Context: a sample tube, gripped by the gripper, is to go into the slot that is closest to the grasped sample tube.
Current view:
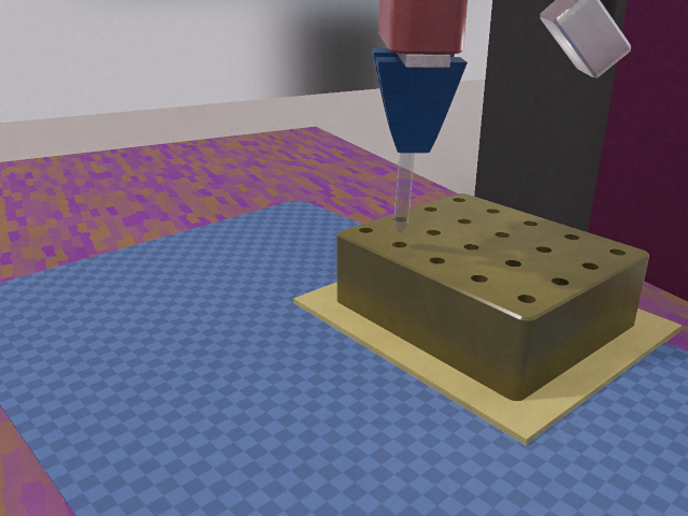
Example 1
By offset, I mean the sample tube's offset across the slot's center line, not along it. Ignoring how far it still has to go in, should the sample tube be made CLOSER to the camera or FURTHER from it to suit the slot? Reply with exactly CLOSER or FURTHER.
FURTHER
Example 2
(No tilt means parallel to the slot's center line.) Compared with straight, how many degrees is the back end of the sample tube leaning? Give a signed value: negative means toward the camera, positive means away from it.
-19°
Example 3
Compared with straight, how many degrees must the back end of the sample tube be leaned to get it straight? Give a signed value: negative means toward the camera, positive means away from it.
+19°
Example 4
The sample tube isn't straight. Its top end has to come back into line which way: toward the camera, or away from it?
away
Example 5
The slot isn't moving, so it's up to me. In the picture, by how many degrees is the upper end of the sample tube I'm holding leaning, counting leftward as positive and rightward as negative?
-2°
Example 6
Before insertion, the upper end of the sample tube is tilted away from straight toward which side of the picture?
Right
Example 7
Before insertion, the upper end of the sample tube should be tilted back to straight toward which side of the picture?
Left
